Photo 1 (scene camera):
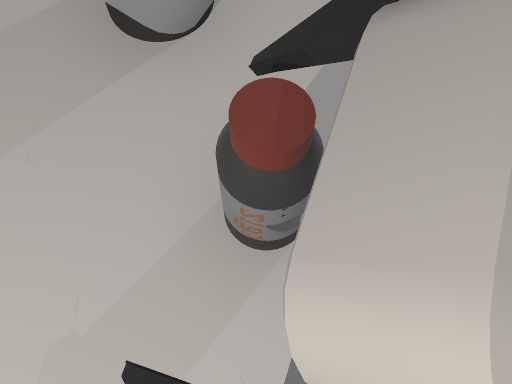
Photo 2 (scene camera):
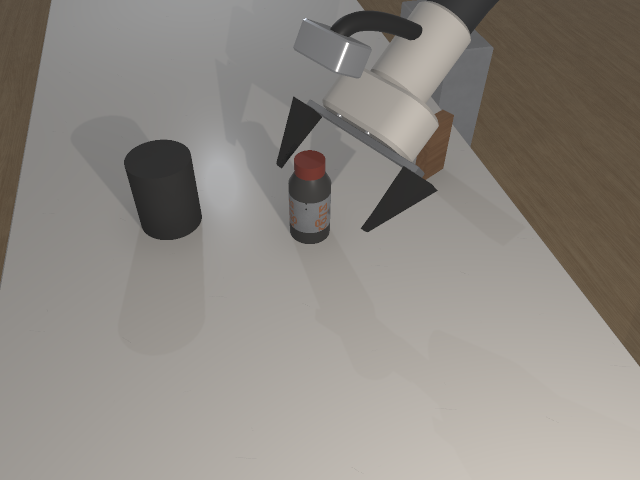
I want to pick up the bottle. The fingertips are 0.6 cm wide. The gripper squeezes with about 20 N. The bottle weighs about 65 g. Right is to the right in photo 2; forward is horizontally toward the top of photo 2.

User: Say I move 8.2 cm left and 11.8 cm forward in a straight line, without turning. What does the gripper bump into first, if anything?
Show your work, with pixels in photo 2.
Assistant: Path of the gripper's tip: (318, 196) to (238, 120)
Height above the table: 7.0 cm to 7.0 cm
After 7.0 cm, a finger hits the bottle at (315, 185).
Answer: The bottle
